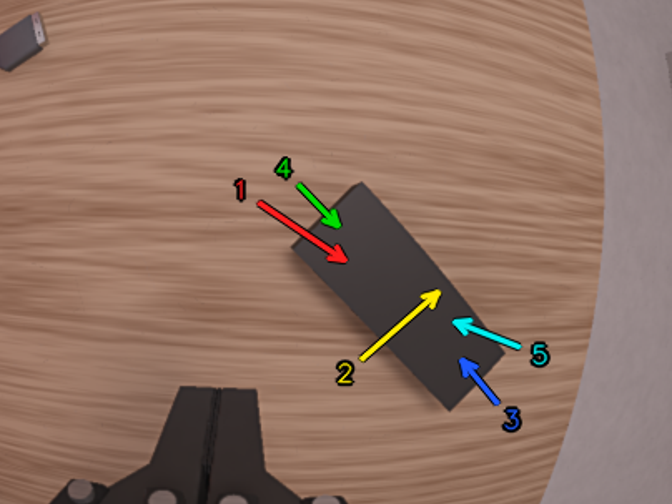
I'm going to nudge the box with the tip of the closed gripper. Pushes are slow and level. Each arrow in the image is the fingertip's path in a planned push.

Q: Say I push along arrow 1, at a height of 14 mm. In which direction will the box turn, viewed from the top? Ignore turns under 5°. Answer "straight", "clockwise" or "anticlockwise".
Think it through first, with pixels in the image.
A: The push goes from [260, 203] to [344, 259].
In the image, it goes mostly right.
The center of mass is at [406, 303].
The push's line passes through the center of mass.
Pushing right, through the center of mass, slides it with almost no turn.
Answer: straight
